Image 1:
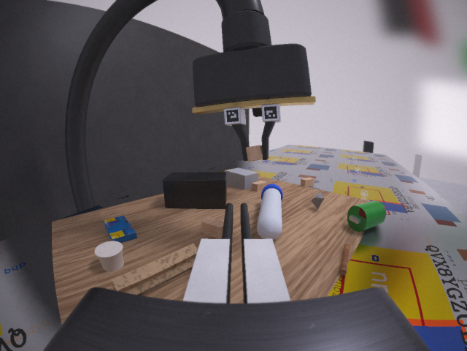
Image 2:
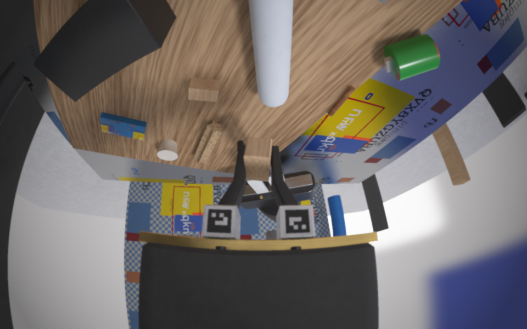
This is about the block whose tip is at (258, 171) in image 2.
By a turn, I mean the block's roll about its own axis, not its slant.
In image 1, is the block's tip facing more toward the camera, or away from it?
Toward

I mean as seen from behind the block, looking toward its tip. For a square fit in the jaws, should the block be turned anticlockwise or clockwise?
Anticlockwise
